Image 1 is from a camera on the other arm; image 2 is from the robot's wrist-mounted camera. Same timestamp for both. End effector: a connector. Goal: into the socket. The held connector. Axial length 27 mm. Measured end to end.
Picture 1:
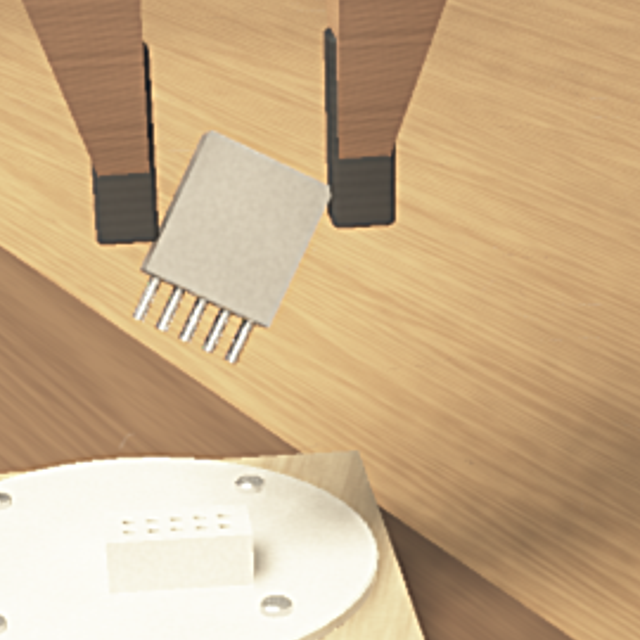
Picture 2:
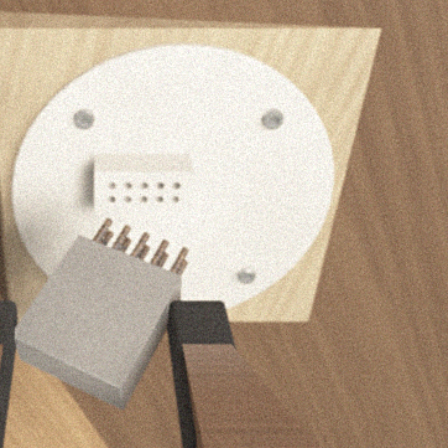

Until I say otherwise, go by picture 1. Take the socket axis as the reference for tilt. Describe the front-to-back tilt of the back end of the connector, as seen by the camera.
Leaning away from the camera
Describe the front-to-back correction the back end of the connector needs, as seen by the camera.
Leaning toward the camera
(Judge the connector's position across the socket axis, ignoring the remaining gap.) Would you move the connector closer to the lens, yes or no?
No
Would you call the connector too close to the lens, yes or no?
Yes
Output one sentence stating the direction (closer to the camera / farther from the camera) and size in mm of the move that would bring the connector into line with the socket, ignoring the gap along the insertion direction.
Move it 10.7 mm farther from the camera.
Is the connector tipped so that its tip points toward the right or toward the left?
Its tip points toward the left.
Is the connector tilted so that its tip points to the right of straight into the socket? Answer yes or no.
no
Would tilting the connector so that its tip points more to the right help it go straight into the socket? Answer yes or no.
yes
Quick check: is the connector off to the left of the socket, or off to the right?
It's off to the right.
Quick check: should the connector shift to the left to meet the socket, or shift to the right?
It should shift to the left.
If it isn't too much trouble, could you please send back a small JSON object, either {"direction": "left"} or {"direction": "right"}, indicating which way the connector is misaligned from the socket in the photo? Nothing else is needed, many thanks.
{"direction": "right"}
